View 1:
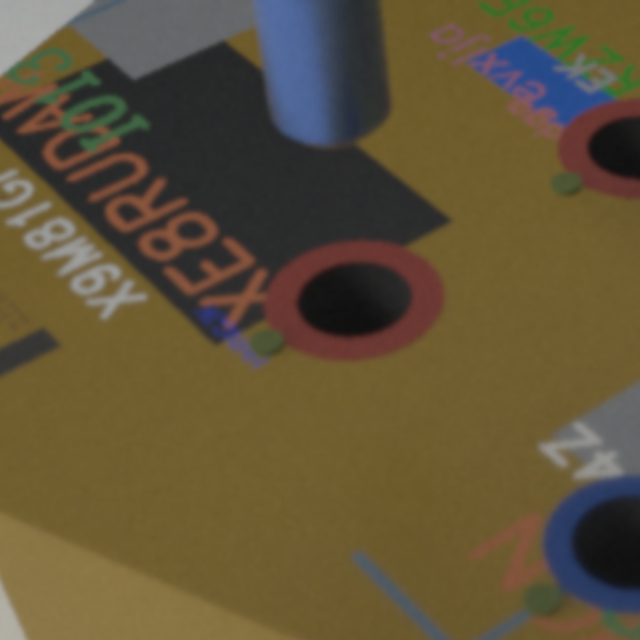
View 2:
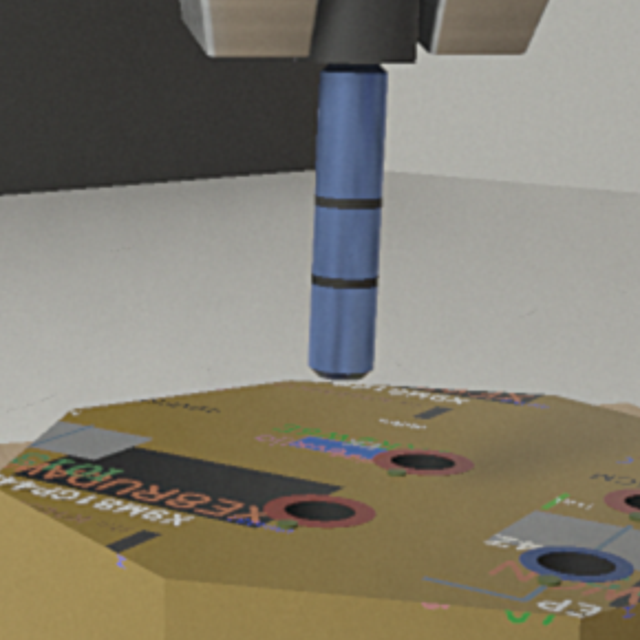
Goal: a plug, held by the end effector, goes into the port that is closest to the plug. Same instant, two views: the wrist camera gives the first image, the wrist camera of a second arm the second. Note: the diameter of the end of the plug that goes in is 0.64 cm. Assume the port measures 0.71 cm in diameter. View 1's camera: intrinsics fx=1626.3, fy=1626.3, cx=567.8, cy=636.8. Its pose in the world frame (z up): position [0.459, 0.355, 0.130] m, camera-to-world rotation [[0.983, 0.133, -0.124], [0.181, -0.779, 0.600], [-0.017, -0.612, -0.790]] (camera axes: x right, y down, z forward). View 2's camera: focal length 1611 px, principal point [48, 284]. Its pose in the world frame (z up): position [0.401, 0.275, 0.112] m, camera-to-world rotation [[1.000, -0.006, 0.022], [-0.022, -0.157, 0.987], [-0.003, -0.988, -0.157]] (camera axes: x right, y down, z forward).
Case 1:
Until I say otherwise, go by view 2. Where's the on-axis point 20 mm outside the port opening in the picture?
[324, 312]
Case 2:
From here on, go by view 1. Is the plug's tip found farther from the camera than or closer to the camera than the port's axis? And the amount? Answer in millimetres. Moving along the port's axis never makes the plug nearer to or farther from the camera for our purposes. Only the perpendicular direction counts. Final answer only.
Closer, 2.6 mm
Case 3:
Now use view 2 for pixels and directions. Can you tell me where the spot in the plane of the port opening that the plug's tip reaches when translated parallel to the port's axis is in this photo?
[336, 518]
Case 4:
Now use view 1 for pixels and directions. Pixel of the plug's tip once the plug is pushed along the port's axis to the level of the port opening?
[364, 327]
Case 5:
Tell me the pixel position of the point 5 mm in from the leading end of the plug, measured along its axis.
[322, 38]
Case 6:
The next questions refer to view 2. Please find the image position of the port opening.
[319, 511]
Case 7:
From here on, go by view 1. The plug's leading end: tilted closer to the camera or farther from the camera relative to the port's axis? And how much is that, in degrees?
Farther, 1°
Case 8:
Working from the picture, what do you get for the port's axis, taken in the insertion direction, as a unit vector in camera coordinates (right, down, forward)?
[0.02, 0.61, 0.79]
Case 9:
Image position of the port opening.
[354, 299]
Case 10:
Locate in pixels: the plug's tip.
[333, 122]
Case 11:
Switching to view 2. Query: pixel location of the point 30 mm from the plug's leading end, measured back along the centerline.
[354, 62]
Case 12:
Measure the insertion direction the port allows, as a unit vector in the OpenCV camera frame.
[0.00, 0.99, 0.16]
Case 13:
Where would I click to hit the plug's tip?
[340, 376]
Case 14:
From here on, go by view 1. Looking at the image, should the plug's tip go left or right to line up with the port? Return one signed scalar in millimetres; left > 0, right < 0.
0.3
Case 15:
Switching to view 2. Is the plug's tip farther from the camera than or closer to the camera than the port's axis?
Closer
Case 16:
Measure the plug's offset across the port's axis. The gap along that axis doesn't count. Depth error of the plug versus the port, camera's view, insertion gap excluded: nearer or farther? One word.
nearer
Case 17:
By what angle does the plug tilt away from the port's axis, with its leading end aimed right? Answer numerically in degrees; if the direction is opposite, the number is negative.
-1
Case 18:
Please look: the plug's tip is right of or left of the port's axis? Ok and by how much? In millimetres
Right, 1.7 mm
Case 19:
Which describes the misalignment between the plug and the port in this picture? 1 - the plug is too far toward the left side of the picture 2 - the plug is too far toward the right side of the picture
2
